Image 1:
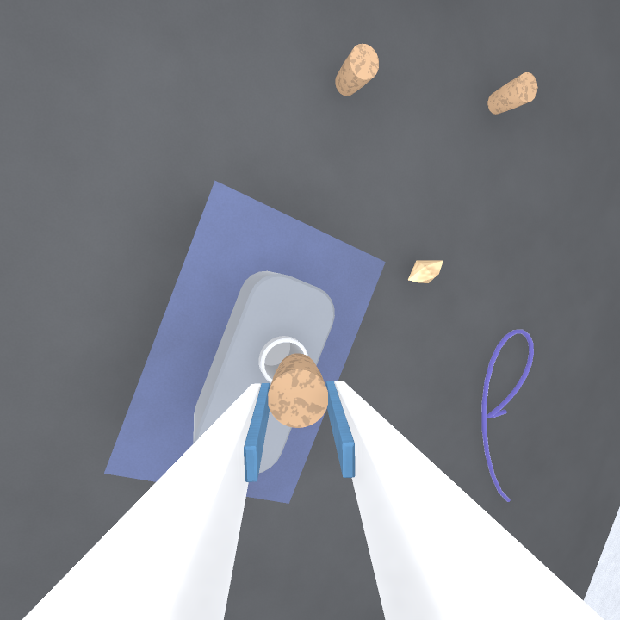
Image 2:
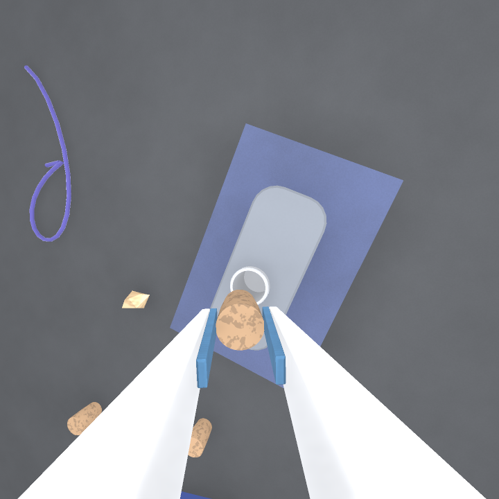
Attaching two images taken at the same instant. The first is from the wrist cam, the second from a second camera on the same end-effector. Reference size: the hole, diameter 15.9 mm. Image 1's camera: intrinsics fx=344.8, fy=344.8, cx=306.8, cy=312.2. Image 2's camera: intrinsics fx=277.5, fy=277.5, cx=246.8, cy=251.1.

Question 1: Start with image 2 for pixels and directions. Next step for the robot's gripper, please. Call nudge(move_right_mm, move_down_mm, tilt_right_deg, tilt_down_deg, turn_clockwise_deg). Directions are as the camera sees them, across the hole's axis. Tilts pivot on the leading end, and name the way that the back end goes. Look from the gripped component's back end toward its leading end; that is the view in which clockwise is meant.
nudge(-0.8, -2.5, -16, -1, 0)
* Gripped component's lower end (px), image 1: (297, 372)
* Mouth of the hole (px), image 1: (285, 362)
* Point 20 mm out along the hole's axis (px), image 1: (300, 380)
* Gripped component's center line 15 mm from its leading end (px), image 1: (297, 389)
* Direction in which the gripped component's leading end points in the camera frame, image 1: [-0.04, -0.14, 0.99]
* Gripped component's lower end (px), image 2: (239, 304)
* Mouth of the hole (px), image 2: (248, 287)
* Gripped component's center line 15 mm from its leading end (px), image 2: (239, 318)
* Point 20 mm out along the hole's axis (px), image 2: (237, 299)
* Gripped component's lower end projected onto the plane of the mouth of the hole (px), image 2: (250, 292)
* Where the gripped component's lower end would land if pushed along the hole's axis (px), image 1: (283, 356)
